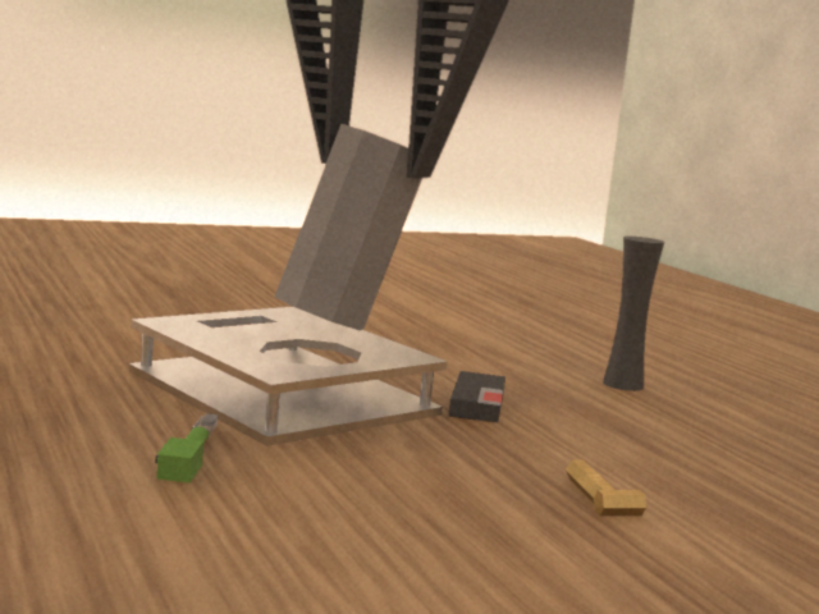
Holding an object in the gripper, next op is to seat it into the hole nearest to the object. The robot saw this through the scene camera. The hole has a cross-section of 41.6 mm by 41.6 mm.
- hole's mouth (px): (311, 352)
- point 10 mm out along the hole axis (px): (313, 329)
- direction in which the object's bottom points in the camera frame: [-0.37, 0.93, 0.04]
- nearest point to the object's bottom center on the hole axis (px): (314, 313)
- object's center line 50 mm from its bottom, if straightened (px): (329, 195)
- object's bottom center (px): (319, 313)
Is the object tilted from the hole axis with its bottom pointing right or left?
left
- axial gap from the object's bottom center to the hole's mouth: 16.7 mm
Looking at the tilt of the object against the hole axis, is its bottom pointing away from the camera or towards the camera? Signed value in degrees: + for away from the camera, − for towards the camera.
-8
